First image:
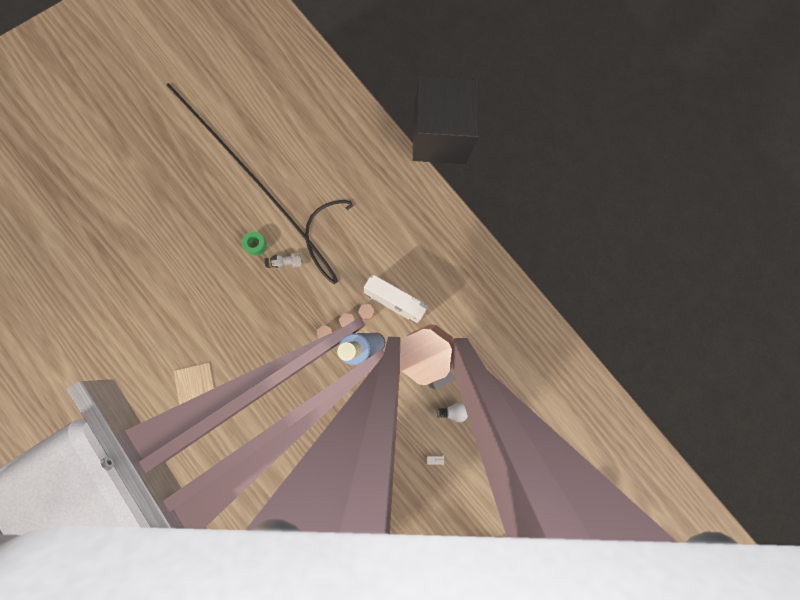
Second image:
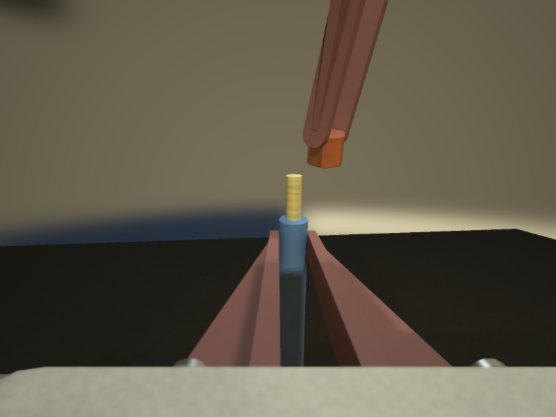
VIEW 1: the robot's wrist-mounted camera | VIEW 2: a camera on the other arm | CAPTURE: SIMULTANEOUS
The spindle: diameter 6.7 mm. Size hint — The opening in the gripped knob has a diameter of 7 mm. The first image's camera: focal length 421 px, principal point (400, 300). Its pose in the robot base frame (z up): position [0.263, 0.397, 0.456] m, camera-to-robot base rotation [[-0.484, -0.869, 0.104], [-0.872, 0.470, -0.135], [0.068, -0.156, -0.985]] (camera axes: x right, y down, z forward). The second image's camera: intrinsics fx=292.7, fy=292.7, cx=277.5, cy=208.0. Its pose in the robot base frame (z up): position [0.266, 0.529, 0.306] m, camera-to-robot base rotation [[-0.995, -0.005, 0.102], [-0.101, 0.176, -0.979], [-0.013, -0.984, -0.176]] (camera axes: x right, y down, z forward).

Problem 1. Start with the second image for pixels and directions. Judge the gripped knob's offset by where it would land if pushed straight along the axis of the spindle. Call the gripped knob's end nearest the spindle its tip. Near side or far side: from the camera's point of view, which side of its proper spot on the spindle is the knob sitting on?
Far side
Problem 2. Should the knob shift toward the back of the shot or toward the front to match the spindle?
Toward the front
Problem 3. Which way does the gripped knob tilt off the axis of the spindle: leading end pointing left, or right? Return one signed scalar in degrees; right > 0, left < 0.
-1
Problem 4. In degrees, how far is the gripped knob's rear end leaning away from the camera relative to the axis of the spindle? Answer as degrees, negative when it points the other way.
-13
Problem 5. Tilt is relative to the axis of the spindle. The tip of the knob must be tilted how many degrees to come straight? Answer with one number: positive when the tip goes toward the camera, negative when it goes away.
+13°
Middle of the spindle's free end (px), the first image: (346, 351)
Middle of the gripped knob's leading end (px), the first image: (430, 349)
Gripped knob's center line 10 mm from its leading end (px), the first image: (426, 354)
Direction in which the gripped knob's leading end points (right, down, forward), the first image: [0.21, -0.05, 0.98]
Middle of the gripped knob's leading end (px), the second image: (324, 161)
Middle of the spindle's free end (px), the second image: (294, 175)
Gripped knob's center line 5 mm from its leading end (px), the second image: (325, 152)
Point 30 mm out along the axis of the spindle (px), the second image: (295, 101)
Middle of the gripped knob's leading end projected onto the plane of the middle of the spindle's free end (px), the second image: (324, 166)
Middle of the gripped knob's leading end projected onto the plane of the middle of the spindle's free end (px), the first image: (430, 349)
